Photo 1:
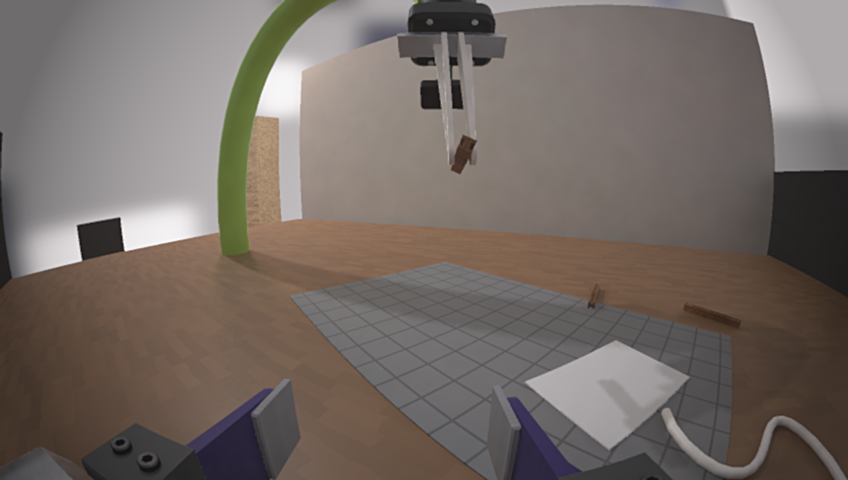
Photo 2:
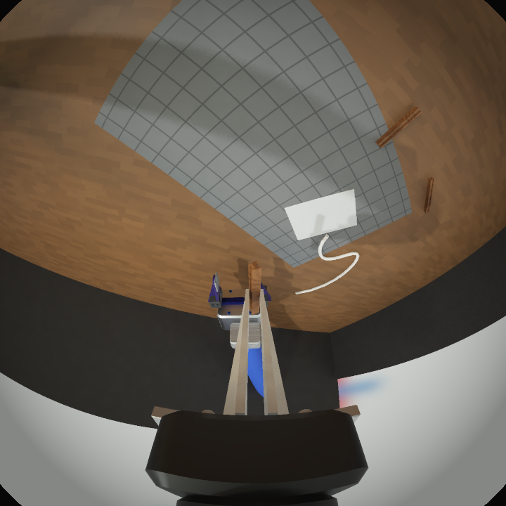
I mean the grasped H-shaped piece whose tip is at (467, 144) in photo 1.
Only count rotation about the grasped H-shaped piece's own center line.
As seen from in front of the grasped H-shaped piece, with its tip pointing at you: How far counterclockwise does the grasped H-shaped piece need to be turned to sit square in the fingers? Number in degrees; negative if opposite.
+24
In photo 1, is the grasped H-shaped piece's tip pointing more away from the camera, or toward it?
Toward
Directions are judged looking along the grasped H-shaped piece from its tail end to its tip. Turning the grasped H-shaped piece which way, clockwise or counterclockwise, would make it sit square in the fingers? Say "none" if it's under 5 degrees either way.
Clockwise
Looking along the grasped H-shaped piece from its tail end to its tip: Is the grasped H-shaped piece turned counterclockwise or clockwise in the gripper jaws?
Counterclockwise
